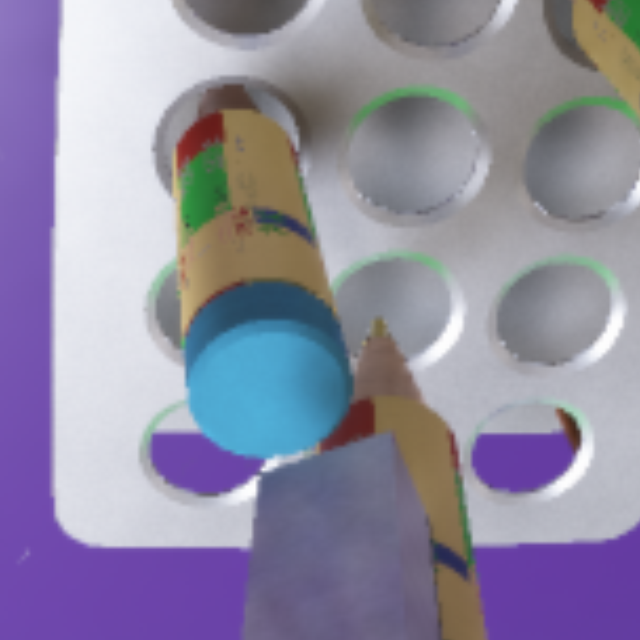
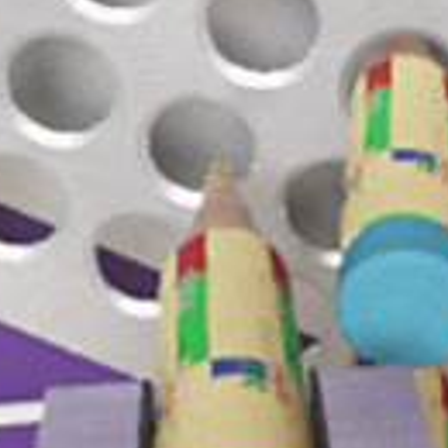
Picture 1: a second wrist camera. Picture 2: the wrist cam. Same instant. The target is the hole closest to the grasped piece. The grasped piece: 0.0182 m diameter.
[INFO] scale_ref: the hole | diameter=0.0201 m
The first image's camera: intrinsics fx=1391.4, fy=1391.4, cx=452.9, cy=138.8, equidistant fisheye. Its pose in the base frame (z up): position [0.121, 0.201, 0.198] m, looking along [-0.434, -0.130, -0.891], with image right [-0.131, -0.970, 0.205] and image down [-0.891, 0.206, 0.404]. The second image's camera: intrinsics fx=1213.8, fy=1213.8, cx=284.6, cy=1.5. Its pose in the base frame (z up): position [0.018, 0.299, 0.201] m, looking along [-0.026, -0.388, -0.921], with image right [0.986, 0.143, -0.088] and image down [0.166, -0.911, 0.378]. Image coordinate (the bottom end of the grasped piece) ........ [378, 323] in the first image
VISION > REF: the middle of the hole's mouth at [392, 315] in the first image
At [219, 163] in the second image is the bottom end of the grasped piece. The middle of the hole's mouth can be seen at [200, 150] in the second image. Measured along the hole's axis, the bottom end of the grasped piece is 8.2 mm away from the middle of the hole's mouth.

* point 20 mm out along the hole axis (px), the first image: [415, 385]
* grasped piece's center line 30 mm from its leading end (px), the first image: [384, 416]
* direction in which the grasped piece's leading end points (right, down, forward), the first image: [-0.07, -0.29, 0.95]
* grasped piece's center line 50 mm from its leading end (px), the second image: [227, 319]
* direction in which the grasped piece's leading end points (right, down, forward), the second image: [-0.07, -0.29, 0.95]
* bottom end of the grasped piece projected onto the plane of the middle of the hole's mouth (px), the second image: [225, 140]
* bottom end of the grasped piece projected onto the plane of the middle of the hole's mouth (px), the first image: [370, 296]
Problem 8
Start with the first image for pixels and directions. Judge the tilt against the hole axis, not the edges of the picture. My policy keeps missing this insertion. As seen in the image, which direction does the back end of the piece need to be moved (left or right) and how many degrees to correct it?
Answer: Right, 6 degrees
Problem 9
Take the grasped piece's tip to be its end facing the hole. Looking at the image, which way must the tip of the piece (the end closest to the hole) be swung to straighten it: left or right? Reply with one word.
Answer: left
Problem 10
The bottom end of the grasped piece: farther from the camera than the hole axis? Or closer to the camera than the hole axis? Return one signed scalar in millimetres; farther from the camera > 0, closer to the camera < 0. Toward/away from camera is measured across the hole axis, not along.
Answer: -5
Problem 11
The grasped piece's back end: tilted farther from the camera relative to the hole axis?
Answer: no
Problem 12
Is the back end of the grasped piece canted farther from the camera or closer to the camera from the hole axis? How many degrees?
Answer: closer, 9°
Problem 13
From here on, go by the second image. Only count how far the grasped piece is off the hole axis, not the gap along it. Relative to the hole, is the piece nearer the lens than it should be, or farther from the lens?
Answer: Nearer
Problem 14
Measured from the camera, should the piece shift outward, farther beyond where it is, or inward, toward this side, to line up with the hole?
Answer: Outward
